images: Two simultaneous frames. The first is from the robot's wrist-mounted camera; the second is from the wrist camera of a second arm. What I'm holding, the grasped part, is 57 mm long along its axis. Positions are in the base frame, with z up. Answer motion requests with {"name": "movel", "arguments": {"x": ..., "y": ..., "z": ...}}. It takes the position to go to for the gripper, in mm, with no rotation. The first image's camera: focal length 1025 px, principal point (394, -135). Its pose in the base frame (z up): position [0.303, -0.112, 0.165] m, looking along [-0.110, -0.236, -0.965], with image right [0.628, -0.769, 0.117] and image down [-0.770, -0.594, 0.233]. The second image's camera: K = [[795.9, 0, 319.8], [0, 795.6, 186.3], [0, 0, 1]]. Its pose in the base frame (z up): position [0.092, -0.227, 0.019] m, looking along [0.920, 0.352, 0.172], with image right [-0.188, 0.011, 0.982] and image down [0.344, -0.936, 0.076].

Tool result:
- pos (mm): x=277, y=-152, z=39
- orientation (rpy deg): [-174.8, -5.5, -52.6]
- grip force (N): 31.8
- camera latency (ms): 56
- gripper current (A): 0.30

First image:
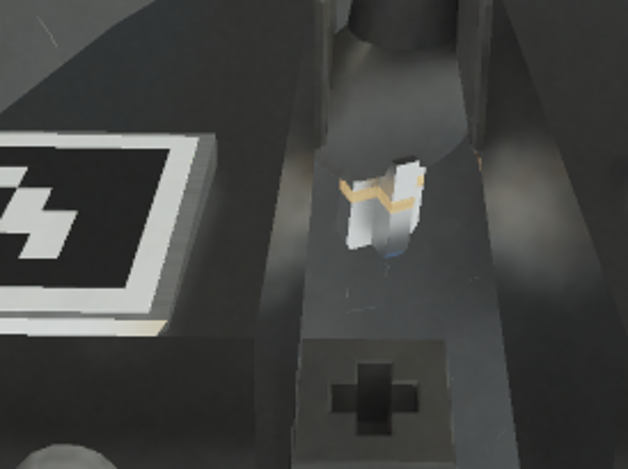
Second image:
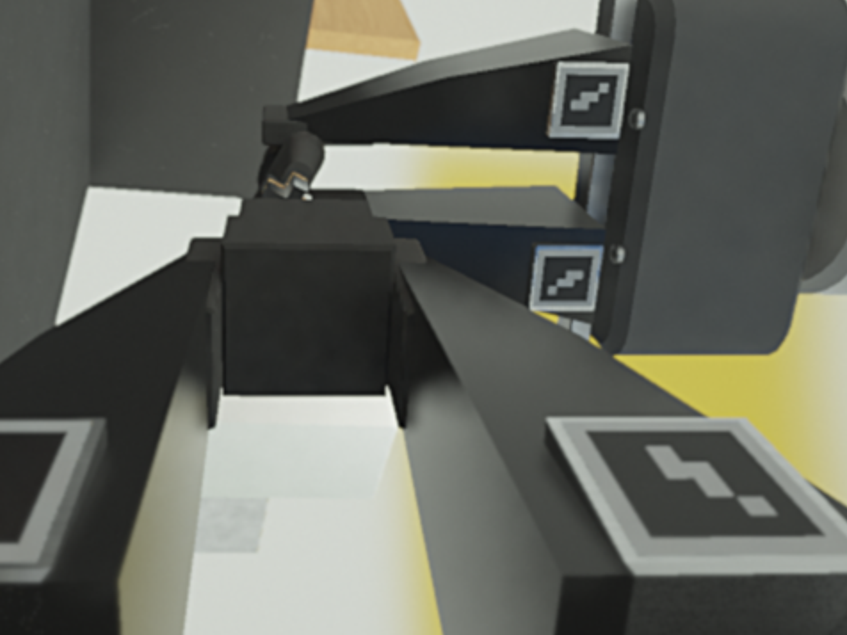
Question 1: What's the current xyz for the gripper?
x=277, y=-152, z=39
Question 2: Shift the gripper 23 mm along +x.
{"name": "movel", "arguments": {"x": 300, "y": -152, "z": 39}}
